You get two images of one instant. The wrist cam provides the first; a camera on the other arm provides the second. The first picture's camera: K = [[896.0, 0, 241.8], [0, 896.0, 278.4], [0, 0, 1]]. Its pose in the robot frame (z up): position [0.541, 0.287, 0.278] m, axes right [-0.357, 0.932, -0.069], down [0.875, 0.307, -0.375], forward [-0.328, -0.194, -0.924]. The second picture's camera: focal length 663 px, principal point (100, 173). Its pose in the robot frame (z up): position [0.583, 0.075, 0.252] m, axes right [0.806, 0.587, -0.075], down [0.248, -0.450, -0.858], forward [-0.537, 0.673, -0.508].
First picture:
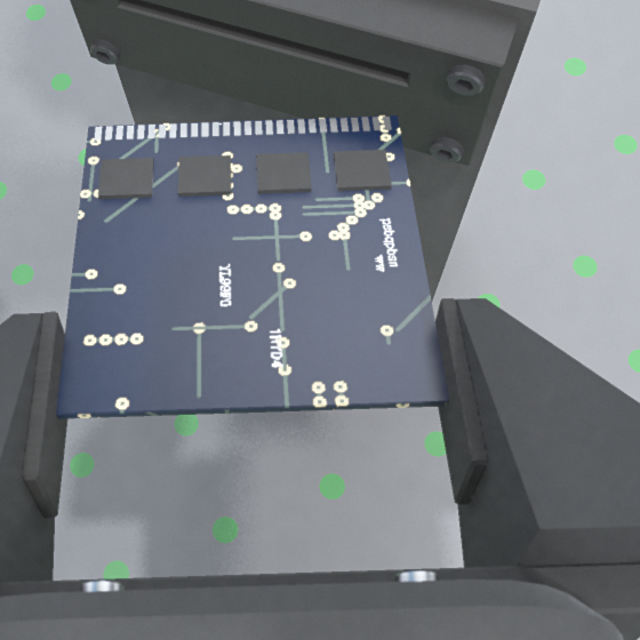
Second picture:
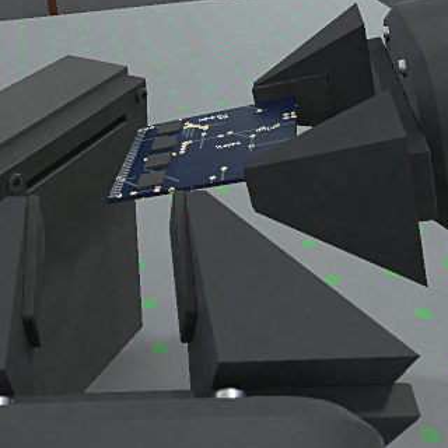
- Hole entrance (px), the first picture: (257, 38)
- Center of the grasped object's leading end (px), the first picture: (242, 123)
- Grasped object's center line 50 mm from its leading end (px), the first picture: (250, 347)
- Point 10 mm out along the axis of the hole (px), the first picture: (238, 80)
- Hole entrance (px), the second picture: (80, 149)
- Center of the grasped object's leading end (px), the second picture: (124, 162)
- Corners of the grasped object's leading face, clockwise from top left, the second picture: (138, 128), (139, 132), (107, 202), (106, 198)
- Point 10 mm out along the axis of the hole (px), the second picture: (102, 156)
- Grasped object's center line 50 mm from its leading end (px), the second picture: (262, 136)
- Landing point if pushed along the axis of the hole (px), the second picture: (86, 151)
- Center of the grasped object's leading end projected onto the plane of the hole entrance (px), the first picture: (274, 50)

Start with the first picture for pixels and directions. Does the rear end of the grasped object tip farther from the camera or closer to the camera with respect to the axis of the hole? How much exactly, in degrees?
Closer, 22°

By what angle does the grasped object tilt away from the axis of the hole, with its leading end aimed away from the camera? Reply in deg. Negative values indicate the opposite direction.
+22

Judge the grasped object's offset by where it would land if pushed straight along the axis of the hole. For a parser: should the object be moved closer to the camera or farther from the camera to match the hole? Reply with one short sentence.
It should be moved closer to the camera.

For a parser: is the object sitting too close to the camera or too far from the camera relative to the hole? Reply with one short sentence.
It is too far from the camera.

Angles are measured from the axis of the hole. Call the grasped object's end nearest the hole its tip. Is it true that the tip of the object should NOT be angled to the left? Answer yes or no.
yes

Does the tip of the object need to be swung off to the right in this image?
Yes.
